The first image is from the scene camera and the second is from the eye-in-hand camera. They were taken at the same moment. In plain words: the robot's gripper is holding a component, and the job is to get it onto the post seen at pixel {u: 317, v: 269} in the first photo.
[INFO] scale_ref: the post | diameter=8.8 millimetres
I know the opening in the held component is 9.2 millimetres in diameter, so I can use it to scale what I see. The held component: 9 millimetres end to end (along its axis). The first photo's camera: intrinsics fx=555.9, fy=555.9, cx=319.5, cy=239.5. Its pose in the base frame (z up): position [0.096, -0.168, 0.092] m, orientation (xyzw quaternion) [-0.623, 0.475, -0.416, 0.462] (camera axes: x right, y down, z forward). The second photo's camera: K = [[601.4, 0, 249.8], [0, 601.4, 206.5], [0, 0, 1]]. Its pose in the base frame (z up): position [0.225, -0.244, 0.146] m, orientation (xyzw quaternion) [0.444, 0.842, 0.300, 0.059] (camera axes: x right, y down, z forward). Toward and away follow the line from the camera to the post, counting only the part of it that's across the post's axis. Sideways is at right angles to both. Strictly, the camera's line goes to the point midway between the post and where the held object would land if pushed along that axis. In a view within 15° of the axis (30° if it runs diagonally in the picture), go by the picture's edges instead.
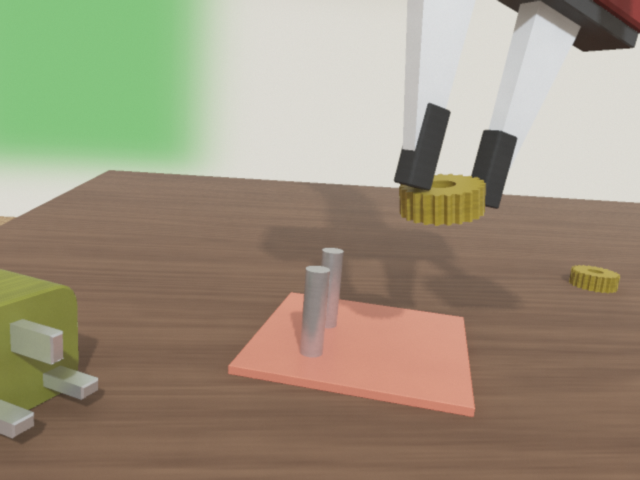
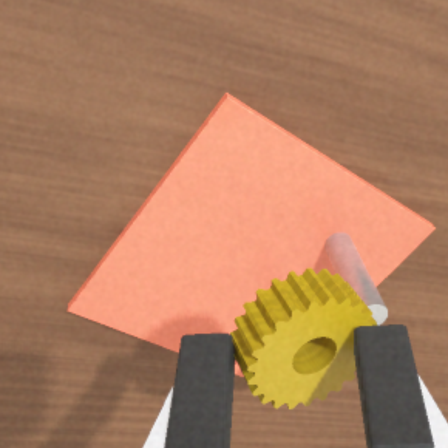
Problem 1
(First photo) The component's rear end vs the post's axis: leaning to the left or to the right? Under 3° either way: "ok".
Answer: left

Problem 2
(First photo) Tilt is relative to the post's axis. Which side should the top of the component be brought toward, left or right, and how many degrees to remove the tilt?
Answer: Right, 8.2°

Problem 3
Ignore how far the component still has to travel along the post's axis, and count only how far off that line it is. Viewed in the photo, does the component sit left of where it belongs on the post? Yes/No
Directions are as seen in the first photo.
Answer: No

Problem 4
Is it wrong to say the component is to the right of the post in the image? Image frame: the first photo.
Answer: No

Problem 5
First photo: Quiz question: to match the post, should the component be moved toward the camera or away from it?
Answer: Away from it

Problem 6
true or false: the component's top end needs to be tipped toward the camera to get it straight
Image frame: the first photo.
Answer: false

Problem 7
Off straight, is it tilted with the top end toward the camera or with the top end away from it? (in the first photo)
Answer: Top toward
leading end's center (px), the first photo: [441, 212]
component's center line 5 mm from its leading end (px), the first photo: [441, 197]
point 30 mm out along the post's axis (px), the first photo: [324, 186]
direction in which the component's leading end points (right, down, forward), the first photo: [0.08, 0.93, 0.35]
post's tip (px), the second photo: [372, 316]
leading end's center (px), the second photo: [293, 323]
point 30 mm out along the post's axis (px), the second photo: [415, 408]
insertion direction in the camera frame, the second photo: [-0.17, -0.56, 0.81]
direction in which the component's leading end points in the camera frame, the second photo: [-0.36, -0.49, 0.79]
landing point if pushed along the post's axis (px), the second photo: [268, 243]
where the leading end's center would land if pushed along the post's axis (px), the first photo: [431, 289]
